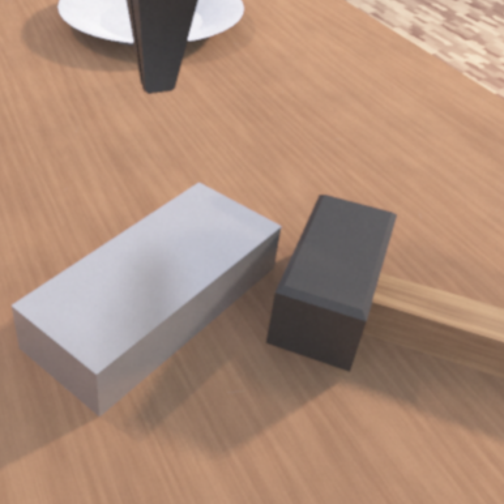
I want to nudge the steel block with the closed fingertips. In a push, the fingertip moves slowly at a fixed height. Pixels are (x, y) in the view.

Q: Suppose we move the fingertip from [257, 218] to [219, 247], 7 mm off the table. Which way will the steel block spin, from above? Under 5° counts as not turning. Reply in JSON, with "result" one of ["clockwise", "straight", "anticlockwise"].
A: {"result": "straight"}
